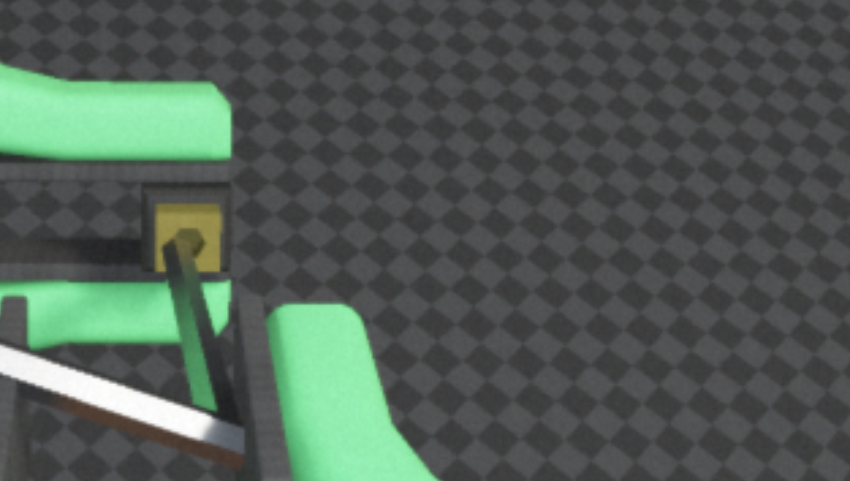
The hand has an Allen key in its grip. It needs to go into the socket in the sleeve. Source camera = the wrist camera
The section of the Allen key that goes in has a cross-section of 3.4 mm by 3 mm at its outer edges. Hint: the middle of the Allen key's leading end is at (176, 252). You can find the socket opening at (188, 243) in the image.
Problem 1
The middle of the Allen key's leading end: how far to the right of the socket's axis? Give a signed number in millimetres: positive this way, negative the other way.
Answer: -1.3
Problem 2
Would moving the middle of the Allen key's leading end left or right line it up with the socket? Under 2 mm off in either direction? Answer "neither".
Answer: neither
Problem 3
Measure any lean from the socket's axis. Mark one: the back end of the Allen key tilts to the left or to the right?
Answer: right
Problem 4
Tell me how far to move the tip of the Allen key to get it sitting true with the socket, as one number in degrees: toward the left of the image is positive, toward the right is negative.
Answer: -2°
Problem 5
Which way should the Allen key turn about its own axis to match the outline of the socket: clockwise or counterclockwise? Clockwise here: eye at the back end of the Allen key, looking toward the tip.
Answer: Counterclockwise
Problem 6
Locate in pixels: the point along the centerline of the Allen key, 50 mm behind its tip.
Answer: (216, 414)
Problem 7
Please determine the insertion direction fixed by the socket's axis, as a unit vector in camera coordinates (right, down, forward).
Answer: [-0.01, -0.19, 0.98]
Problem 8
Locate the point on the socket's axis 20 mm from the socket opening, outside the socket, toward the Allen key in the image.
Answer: (195, 292)
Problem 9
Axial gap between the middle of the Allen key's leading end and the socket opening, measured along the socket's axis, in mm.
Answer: Hard to tell when looking along the axis: roughly 0 to 16 mm. A look from the side would settle it.
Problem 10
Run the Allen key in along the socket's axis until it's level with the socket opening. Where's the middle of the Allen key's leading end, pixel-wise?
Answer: (175, 242)
